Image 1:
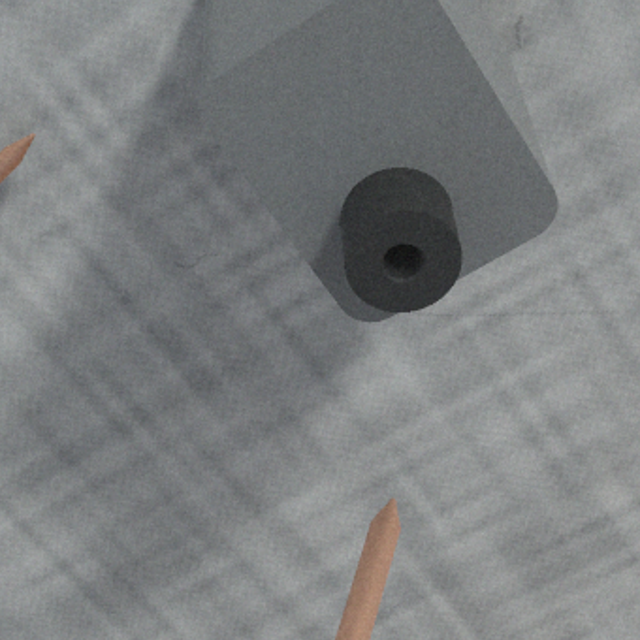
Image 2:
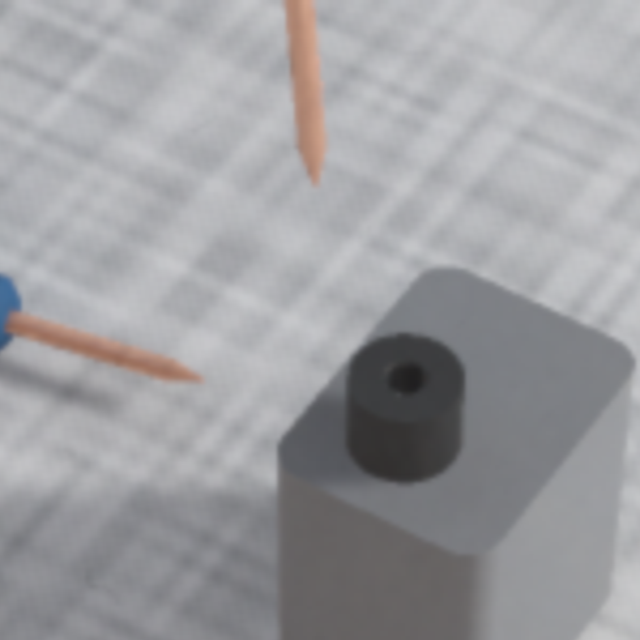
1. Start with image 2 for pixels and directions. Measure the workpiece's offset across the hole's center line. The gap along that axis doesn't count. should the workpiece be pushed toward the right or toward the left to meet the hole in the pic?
toward the right

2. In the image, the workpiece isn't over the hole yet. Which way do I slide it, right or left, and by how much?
Right, 11.2 mm

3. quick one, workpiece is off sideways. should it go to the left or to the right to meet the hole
to the right

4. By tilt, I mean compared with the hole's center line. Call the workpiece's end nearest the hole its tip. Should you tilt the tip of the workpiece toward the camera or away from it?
away

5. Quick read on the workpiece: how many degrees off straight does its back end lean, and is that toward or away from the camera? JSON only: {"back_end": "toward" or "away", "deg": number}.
{"back_end": "away", "deg": 13.5}

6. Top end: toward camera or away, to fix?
toward

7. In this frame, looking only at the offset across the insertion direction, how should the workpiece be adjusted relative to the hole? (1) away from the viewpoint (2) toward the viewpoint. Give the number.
1

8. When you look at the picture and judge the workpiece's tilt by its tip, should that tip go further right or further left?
The tip should go further left.
